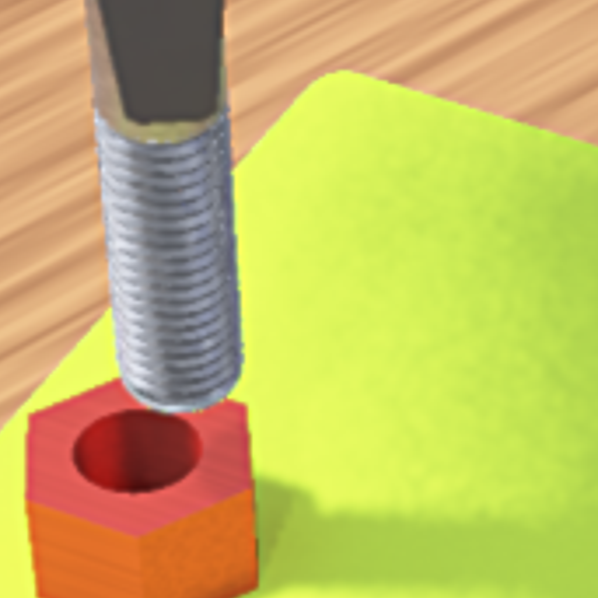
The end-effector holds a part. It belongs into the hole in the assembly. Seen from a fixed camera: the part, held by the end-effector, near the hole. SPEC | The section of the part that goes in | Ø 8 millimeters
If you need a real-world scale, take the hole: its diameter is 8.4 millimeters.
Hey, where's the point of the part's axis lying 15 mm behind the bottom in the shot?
(169, 209)

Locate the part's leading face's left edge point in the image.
(119, 372)

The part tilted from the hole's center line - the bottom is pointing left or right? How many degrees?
0.4° left

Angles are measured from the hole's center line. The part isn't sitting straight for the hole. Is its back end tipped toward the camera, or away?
Toward

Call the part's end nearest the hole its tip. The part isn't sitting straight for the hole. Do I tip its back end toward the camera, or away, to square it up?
Away

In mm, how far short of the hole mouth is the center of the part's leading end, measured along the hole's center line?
8.9 mm

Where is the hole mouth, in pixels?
(137, 450)

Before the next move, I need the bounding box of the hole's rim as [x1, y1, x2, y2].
[72, 408, 202, 493]

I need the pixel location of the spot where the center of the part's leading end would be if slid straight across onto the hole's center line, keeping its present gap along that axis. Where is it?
(127, 345)

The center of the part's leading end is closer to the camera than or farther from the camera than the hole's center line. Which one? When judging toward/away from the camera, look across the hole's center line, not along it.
closer

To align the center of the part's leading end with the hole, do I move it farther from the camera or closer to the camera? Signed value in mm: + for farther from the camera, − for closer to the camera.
2.7

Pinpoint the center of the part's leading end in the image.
(181, 368)

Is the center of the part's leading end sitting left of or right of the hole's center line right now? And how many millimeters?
3.2 mm right

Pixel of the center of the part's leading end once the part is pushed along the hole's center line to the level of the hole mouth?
(190, 473)

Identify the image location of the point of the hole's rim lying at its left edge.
(71, 456)

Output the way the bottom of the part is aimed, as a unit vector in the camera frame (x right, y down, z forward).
[-0.08, 0.59, 0.80]
